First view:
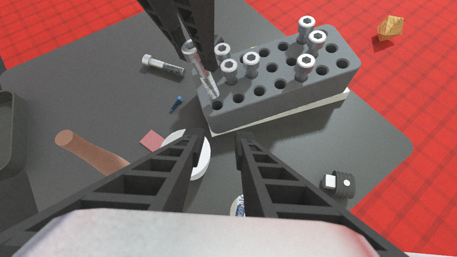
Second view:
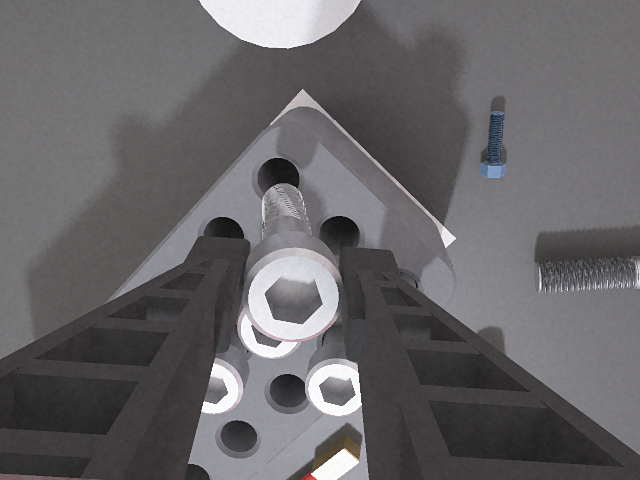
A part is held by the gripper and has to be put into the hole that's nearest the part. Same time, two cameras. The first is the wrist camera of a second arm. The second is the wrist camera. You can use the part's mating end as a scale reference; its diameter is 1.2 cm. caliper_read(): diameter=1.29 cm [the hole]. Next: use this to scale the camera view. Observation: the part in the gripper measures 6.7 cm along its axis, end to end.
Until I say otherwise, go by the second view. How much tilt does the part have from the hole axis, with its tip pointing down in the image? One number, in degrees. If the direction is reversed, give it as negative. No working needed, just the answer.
-1.1

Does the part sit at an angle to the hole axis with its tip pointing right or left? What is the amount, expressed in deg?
Left, 8.9°

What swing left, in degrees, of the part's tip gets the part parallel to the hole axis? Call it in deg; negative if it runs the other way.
-8.9

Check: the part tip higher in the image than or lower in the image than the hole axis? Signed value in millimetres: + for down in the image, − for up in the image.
4

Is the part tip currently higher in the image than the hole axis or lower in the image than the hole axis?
Lower
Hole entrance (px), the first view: [216, 104]
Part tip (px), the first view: [214, 94]
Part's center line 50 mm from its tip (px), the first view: [198, 60]
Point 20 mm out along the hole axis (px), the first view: [213, 95]
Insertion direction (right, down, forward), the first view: [0.11, 0.41, 0.90]
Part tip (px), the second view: [283, 203]
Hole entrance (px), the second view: [277, 179]
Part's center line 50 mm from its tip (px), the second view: [290, 265]
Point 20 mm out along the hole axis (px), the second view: [267, 194]
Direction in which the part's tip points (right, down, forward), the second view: [-0.08, -0.31, 0.95]
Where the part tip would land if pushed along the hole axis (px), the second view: [288, 193]
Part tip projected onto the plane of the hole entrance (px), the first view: [216, 100]
